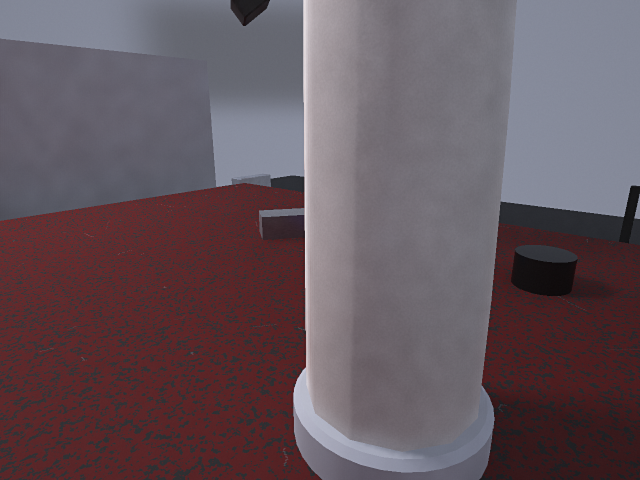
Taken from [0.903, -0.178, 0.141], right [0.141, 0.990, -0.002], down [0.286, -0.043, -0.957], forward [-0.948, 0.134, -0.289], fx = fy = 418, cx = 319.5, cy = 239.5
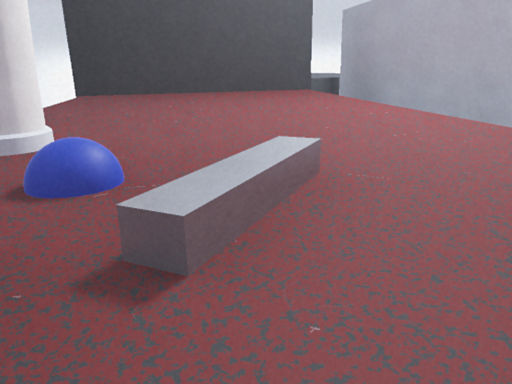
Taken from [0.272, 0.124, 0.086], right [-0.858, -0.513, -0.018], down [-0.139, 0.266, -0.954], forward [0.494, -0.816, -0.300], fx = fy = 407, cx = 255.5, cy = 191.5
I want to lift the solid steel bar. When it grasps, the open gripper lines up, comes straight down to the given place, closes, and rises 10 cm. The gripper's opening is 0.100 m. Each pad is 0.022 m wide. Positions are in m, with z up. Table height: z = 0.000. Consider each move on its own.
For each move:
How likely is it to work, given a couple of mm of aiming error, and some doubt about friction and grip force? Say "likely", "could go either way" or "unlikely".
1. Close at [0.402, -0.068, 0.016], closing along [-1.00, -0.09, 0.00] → could go either way
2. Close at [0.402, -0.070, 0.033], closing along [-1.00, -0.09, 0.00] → unlikely
